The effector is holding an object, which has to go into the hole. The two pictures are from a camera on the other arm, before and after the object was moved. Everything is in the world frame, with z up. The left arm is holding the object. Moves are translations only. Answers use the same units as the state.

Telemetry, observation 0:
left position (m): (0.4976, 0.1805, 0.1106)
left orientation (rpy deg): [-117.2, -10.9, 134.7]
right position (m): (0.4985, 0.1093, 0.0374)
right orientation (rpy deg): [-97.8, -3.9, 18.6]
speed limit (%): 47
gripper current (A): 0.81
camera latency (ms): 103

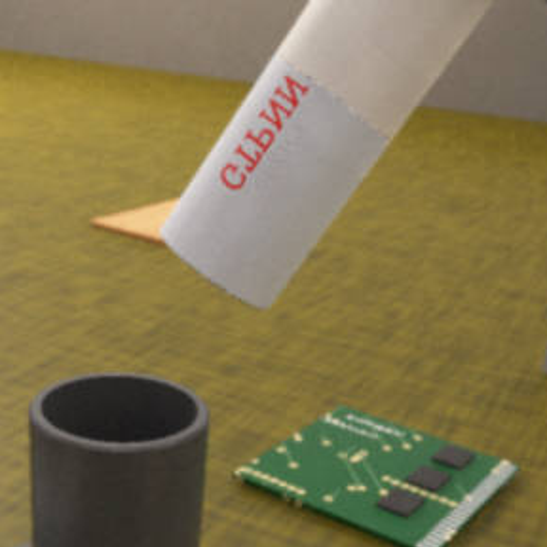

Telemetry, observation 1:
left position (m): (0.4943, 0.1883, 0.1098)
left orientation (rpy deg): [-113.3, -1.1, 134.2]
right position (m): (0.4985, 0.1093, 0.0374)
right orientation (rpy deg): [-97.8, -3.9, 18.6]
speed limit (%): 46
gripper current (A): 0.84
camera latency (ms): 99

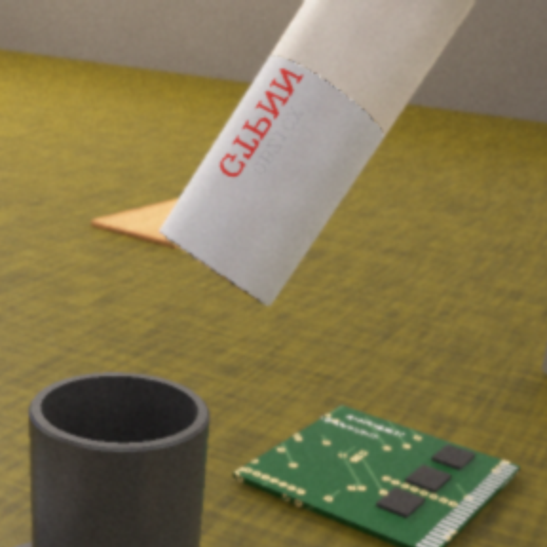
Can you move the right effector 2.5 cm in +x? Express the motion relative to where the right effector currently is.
(0.0250, 0.0000, 0.0000)
